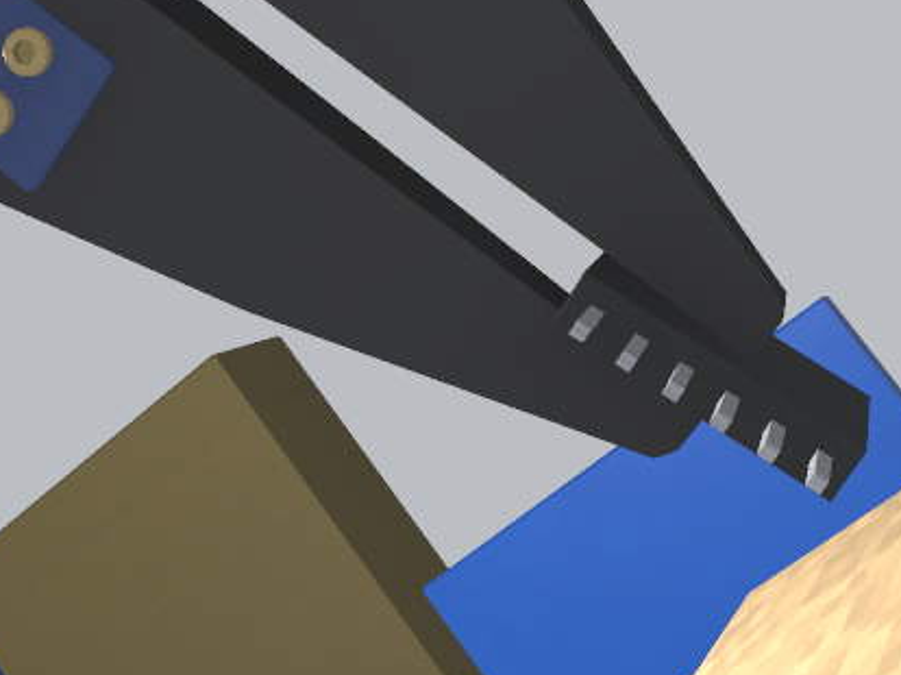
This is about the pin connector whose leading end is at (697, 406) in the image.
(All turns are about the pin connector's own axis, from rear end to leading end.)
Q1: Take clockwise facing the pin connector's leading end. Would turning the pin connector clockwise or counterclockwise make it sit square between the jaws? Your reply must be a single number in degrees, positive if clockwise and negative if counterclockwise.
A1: +5
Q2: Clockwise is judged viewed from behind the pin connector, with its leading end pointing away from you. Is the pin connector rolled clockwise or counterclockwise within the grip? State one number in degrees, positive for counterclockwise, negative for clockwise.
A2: -5
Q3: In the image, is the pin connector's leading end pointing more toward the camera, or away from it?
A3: toward
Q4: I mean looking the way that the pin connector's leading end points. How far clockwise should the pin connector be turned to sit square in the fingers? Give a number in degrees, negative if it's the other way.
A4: -5
